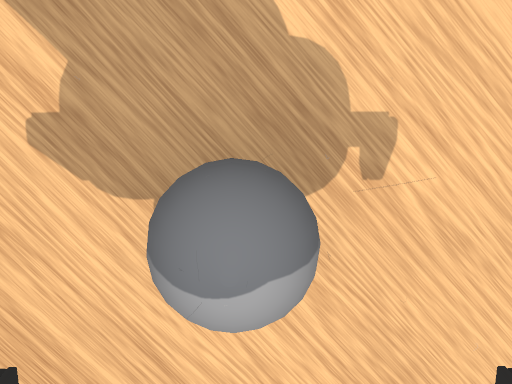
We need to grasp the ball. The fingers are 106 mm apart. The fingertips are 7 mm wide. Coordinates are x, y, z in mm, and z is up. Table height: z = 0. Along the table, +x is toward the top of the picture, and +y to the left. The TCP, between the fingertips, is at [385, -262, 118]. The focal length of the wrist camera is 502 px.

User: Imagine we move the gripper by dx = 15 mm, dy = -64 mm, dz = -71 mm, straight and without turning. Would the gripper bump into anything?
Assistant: Yes

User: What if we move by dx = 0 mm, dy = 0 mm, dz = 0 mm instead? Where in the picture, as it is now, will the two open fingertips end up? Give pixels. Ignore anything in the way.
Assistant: [19, 379] and [494, 378]

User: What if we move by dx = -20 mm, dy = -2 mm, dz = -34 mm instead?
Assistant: [84, 371] and [440, 370]

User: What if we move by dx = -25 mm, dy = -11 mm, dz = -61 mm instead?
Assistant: [138, 340] and [438, 339]

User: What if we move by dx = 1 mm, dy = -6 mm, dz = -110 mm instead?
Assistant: [149, 226] and [393, 226]

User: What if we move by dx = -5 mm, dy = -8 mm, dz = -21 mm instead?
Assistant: [88, 350] and [486, 350]
